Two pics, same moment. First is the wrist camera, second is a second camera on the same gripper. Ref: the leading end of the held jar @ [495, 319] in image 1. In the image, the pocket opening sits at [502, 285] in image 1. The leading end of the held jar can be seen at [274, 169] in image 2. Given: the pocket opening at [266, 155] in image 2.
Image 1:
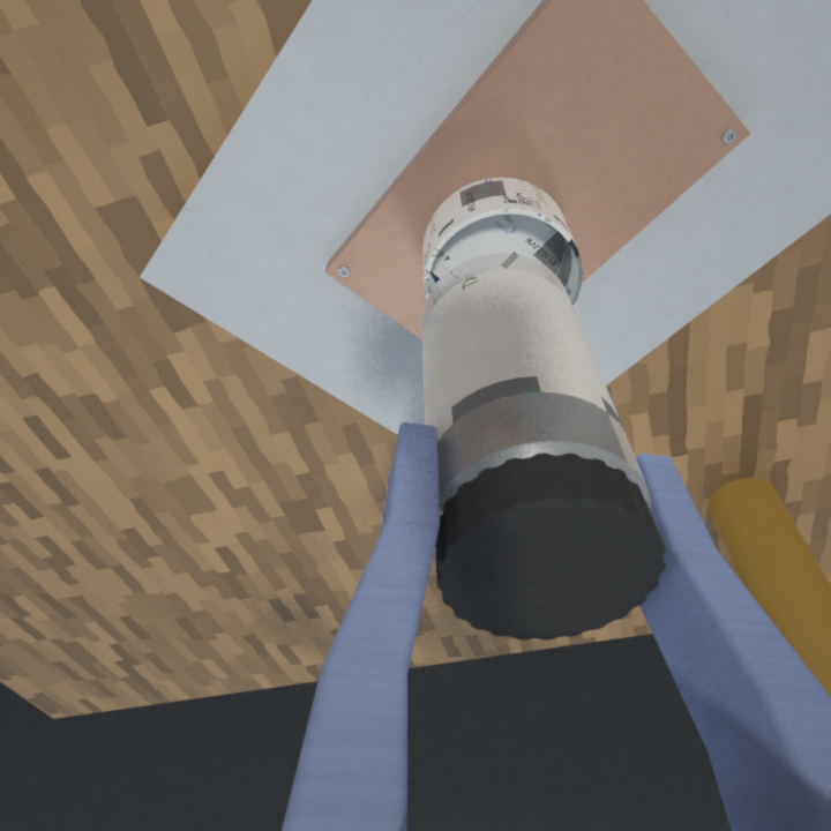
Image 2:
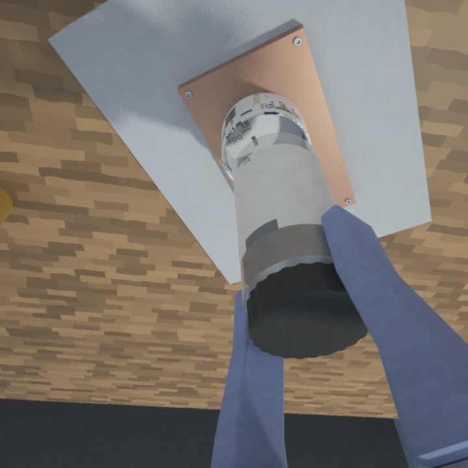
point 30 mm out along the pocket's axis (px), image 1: [512, 332]
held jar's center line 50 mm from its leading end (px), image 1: [515, 413]
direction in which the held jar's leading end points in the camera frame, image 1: [-0.01, -0.62, 0.78]
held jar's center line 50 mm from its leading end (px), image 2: [288, 229]
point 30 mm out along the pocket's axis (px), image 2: [270, 182]
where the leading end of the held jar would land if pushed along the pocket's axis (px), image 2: [271, 149]
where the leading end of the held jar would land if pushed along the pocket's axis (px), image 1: [488, 284]
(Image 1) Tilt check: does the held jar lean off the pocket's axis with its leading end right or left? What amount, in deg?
left, 1°
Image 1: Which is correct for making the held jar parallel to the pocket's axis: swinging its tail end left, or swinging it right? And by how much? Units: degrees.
left, 1°
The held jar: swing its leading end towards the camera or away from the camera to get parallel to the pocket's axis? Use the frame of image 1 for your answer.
towards
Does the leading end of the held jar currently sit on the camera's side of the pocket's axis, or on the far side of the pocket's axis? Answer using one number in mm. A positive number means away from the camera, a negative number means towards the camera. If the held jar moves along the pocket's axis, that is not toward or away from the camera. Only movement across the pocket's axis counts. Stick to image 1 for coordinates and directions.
-1.8
